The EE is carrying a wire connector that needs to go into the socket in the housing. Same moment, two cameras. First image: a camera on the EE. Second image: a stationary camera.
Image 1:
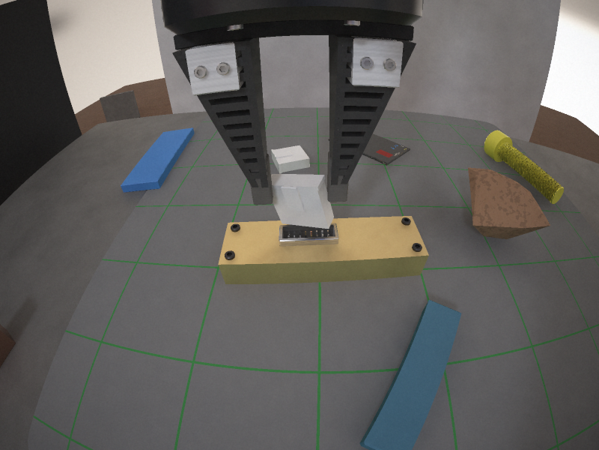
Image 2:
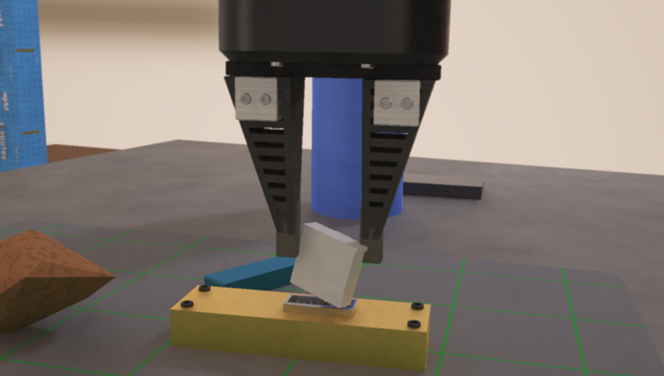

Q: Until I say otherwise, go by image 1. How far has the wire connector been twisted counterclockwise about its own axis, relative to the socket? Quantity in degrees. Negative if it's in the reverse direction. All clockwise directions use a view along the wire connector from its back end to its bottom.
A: -25.1
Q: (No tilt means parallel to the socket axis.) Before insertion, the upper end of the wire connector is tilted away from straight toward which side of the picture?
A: Left
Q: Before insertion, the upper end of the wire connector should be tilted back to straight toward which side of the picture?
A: Right
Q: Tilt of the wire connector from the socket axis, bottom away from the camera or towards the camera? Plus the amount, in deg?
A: away, 1.8 degrees
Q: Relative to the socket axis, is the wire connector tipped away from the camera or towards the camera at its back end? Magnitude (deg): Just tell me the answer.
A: towards, 1.8 degrees
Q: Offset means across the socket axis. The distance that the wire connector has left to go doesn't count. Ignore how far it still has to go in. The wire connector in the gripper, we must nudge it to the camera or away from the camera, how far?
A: To the camera, 3.3 mm.
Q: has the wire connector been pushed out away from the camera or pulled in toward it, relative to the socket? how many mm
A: pushed out away from the camera, 3.3 mm
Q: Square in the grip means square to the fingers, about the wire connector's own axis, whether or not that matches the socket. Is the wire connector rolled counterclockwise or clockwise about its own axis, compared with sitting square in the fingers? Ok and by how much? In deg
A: clockwise, 24.9 degrees
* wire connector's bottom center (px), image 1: (307, 220)
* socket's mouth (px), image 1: (308, 231)
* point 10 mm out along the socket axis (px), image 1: (308, 217)
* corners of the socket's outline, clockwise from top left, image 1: (282, 226), (333, 224), (335, 236), (282, 238)
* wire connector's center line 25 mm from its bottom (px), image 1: (294, 183)
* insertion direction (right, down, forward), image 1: [0.03, 0.74, 0.67]
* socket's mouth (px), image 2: (320, 301)
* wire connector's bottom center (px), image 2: (319, 293)
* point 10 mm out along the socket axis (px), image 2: (320, 279)
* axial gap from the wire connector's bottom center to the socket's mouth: 4.6 mm
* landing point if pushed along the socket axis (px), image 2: (319, 303)
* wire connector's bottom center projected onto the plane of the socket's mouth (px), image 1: (307, 227)
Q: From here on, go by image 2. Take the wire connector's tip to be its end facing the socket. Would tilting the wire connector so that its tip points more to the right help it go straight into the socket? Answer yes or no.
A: yes
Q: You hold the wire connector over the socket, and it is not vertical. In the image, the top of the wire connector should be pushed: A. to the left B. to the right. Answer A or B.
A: A
